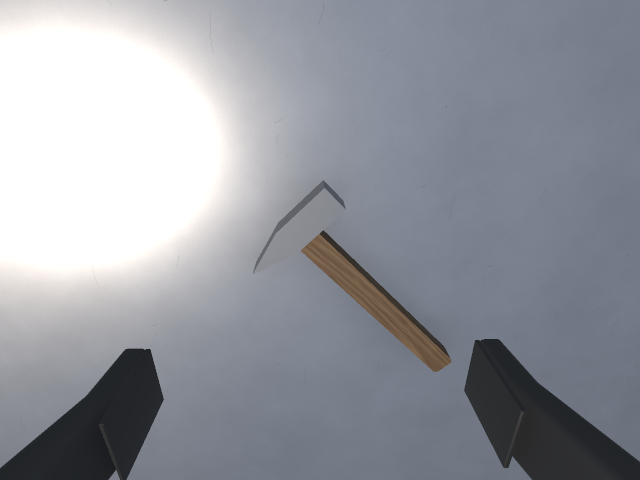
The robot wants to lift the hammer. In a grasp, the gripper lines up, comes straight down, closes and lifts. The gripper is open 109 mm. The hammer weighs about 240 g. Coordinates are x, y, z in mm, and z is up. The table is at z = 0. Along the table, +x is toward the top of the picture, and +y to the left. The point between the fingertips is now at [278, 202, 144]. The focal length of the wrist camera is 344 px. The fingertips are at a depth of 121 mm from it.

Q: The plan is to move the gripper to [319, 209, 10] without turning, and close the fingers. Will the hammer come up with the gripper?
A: No

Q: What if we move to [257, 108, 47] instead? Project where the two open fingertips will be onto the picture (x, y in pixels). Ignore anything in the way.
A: [375, 279] and [543, 275]

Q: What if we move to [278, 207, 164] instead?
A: [114, 428] and [483, 416]
